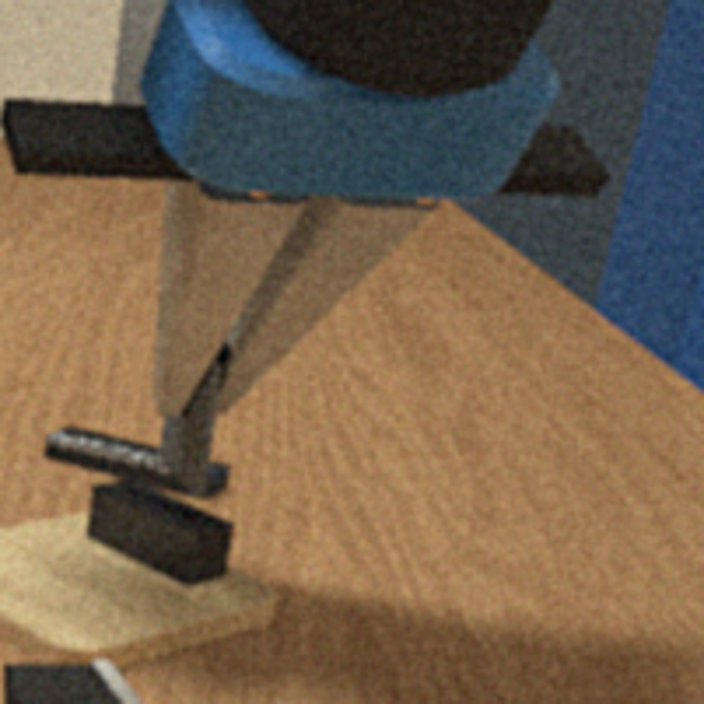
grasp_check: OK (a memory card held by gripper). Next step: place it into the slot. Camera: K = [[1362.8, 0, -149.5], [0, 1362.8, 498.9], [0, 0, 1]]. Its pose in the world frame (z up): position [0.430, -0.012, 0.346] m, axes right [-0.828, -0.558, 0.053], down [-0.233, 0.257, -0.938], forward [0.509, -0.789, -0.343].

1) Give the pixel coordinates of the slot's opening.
(160, 503)
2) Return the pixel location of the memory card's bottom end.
(181, 479)
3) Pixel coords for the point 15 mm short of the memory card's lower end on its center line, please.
(188, 420)
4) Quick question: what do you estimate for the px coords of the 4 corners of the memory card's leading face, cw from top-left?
(158, 464), (166, 463), (205, 496), (197, 496)
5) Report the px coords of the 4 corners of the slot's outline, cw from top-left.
(120, 488), (129, 487), (203, 519), (194, 521)
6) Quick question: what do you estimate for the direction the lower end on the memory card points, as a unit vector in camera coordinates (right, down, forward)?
[-0.03, 0.94, 0.35]
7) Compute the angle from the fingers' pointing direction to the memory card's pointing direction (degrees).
30°
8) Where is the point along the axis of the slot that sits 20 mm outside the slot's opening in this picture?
(171, 425)
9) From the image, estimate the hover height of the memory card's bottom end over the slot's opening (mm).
7 mm
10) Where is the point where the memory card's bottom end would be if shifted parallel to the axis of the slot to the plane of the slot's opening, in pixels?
(177, 506)
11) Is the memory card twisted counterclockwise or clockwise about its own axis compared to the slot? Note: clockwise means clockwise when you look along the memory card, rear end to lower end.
Clockwise
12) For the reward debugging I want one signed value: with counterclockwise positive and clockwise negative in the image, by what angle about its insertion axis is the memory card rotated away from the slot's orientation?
-23°
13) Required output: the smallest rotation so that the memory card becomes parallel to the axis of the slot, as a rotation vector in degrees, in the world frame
[1, -1, 0]
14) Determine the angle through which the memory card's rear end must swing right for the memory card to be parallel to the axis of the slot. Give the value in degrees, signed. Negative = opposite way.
1
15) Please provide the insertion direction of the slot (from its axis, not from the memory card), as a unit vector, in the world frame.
[0.00, 0.00, -1.00]
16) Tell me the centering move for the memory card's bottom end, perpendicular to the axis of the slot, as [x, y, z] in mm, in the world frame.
[3.9, 1.0, 0.0]
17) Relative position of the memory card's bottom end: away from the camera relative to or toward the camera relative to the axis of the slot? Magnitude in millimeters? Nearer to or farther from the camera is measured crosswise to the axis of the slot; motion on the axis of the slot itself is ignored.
Unclear from this view: somewhere between 3 mm toward and 9 mm away. A closer look or another angle would help.
